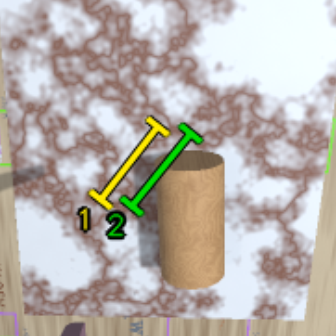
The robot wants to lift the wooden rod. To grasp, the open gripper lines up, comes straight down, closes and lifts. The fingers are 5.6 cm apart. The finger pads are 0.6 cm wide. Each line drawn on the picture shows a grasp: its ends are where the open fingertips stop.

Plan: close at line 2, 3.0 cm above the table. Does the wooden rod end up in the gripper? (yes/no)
no
